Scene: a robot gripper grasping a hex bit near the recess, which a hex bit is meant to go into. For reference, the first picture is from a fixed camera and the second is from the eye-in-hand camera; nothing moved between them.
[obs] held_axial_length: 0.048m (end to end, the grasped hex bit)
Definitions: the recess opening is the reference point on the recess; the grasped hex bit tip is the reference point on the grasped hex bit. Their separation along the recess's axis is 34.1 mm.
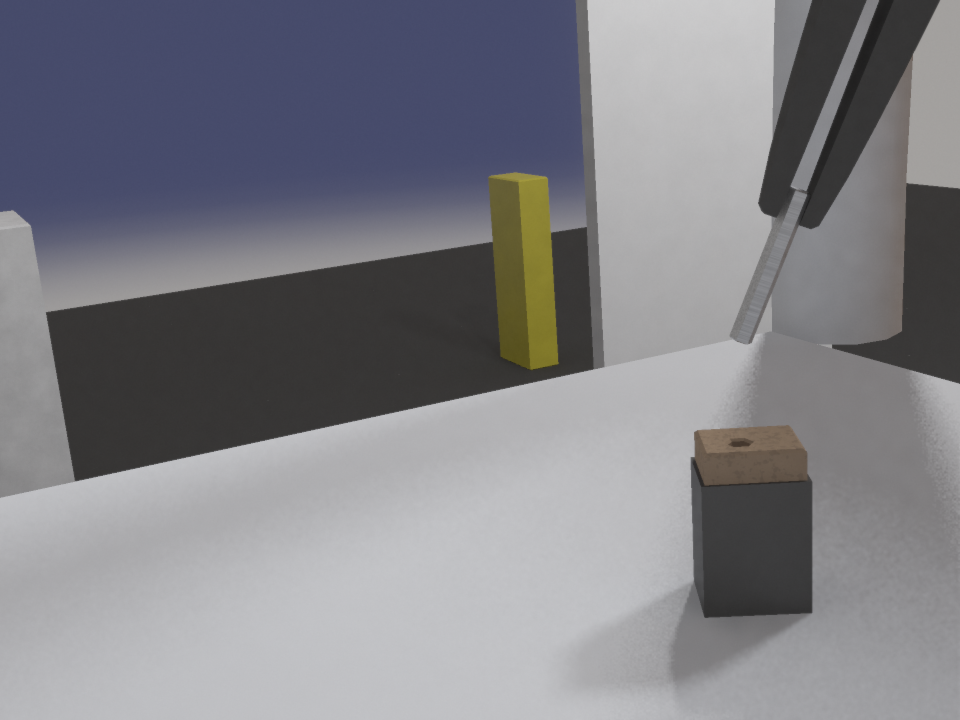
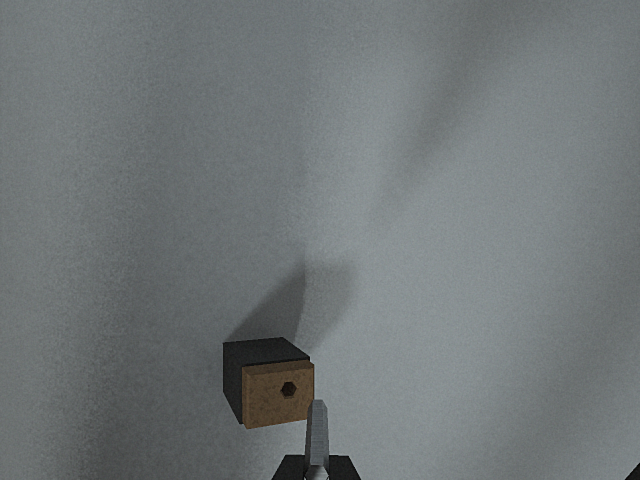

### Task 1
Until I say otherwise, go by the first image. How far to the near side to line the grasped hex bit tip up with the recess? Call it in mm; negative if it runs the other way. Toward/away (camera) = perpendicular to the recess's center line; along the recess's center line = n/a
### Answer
-4.2

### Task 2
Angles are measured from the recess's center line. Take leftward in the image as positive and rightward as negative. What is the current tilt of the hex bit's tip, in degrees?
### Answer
22°

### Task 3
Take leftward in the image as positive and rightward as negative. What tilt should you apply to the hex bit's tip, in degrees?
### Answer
-22°
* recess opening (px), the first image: [739, 442]
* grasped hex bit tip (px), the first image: [739, 340]
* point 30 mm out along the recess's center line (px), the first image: [737, 350]
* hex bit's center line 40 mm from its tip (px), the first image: [789, 216]
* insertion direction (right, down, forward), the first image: [0.07, 0.96, 0.26]
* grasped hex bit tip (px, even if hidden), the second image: [317, 407]
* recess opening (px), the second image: [289, 389]
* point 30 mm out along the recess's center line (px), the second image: [313, 414]
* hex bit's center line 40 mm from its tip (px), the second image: [316, 460]
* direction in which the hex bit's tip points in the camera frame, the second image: [0.00, 0.01, 1.00]
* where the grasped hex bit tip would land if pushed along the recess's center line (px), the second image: [289, 379]
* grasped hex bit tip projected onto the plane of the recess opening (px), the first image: [741, 447]
